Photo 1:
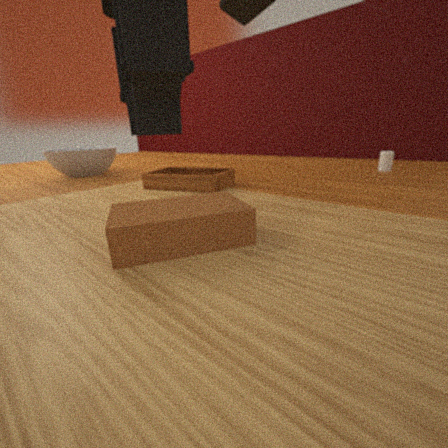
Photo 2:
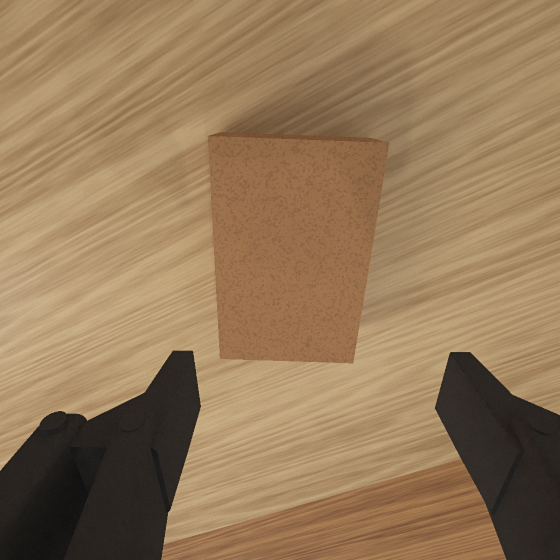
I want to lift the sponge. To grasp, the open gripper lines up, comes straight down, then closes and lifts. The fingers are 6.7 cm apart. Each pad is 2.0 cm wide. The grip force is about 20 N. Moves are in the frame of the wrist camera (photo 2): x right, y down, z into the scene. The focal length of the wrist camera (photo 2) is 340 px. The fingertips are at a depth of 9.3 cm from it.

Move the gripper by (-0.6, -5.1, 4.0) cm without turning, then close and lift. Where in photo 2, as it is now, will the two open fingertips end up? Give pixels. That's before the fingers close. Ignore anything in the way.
(206, 219) and (377, 219)

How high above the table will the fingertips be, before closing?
1.5 cm

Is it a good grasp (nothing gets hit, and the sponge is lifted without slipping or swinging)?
Yes.
